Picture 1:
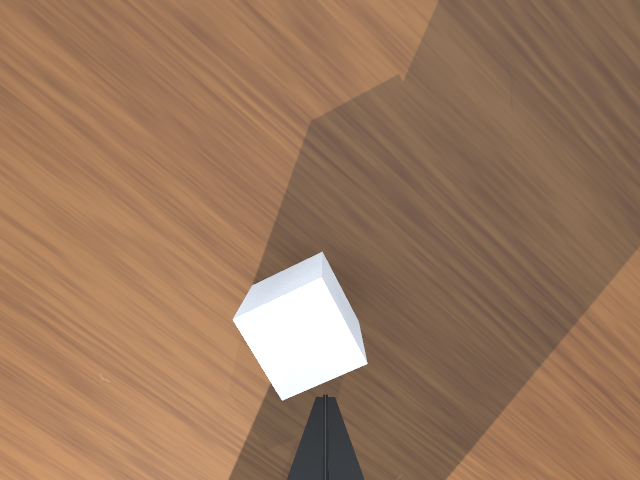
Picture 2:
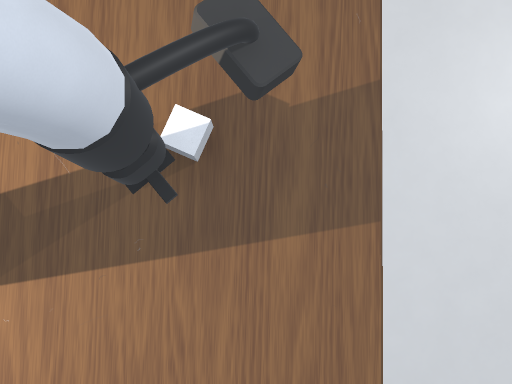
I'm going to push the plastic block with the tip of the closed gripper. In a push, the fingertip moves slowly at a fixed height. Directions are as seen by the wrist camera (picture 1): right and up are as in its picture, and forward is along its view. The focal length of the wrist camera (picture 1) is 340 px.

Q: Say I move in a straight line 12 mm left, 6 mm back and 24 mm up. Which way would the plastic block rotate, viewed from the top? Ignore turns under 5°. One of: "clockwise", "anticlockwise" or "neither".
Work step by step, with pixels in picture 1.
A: The push goes from [325, 407] to [292, 346].
In picture 1, it goes mostly up.
The center of mass is at [303, 320].
The push's line passes left of the center of mass.
Pushing up, left of the center of mass, turns it clockwise.
Answer: clockwise
